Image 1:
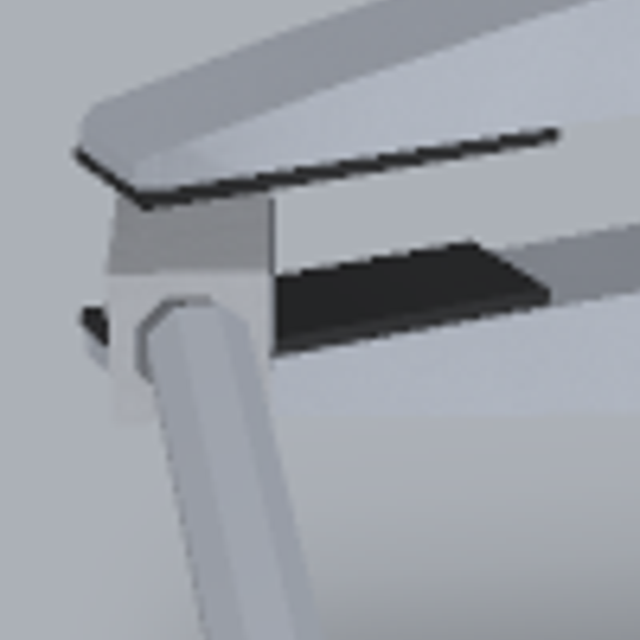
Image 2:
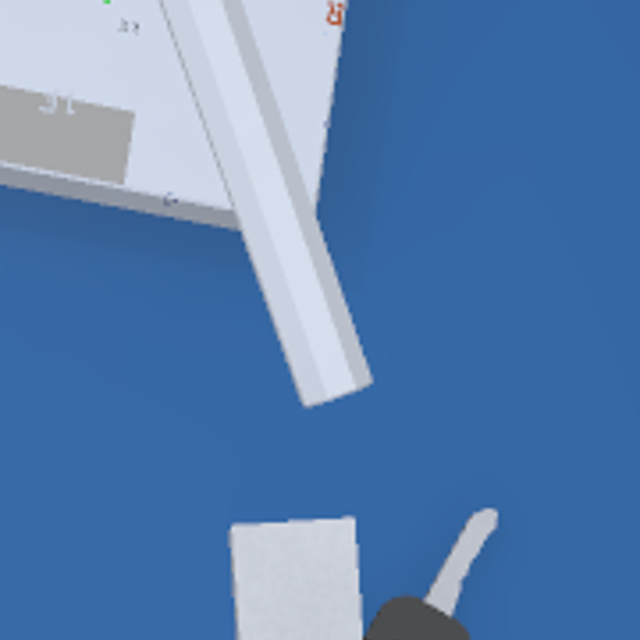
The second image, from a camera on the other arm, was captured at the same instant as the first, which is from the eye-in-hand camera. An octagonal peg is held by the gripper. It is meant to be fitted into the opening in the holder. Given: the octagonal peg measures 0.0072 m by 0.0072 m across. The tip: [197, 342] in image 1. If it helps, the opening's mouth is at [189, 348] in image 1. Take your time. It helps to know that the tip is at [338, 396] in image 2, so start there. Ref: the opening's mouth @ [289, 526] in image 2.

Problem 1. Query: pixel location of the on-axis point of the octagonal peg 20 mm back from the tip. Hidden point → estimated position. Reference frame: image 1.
[239, 530]
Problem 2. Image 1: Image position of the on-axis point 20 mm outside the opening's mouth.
[179, 459]
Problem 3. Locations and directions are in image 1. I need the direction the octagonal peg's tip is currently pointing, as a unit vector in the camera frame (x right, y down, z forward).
[-0.14, -0.73, 0.67]
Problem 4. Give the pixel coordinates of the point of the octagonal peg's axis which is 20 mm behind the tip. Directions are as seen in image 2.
[270, 202]
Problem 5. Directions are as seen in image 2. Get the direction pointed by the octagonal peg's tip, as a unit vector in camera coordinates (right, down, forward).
[0.34, 0.92, 0.21]
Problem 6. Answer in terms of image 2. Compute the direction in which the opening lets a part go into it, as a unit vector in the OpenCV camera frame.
[0.07, 1.00, 0.03]
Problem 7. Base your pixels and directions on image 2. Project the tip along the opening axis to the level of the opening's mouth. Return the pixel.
[347, 521]
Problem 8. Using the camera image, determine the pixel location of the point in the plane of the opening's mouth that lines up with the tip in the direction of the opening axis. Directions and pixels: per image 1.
[202, 276]
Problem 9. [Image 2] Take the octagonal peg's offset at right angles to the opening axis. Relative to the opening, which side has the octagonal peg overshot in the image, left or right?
Right
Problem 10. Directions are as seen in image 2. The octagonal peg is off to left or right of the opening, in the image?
Right
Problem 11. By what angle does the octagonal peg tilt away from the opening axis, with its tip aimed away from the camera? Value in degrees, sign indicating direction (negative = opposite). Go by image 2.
11
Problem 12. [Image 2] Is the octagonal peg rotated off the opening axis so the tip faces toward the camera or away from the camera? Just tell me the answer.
away
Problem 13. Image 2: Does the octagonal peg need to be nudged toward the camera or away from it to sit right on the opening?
Away from it
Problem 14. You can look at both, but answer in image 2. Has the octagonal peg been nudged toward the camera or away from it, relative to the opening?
Toward it
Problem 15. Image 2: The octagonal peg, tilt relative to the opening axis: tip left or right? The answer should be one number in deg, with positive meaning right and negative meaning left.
16
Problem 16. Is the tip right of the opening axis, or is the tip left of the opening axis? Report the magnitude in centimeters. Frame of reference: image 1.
0.1 cm right
